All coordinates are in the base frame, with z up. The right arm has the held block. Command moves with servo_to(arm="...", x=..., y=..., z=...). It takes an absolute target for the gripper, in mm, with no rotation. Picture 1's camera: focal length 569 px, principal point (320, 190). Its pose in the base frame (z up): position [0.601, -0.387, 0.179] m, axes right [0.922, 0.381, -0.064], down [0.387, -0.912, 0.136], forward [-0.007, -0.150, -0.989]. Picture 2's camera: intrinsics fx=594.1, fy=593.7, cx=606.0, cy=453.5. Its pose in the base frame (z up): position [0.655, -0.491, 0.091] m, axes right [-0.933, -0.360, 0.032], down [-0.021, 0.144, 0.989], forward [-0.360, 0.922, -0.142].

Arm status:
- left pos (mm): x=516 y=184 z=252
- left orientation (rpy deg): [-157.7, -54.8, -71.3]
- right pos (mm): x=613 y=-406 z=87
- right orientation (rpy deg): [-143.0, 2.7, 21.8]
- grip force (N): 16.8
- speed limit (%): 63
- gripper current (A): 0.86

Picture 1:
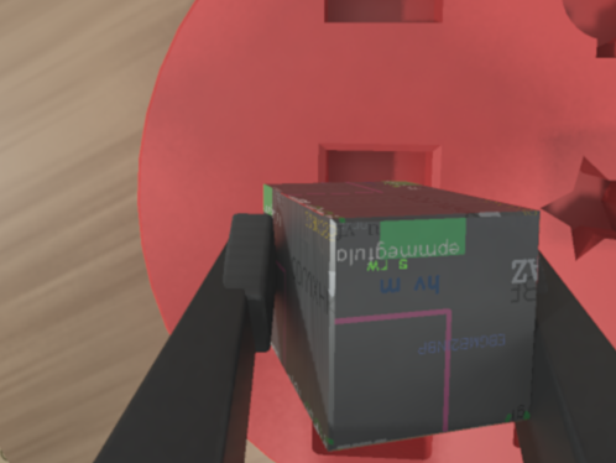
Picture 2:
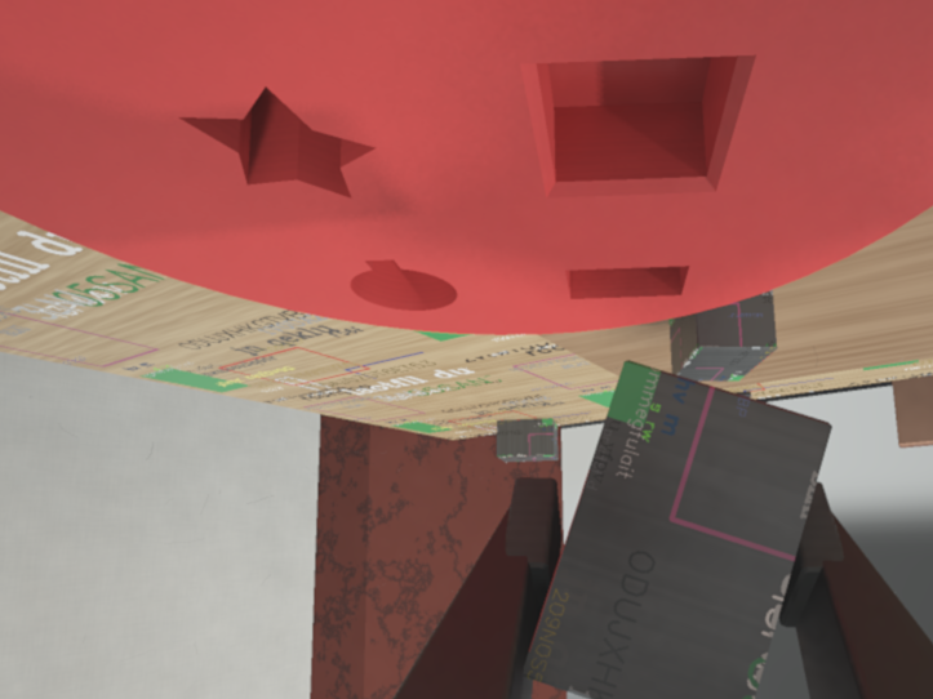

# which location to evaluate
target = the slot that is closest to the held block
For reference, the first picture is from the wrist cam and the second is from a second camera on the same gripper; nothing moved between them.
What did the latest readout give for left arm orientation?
[-157.7, -54.8, -71.3]

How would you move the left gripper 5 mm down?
servo_to(arm="left", x=516, y=184, z=247)

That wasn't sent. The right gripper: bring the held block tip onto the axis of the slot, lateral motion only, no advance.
servo_to(arm="right", x=621, y=-400, z=87)
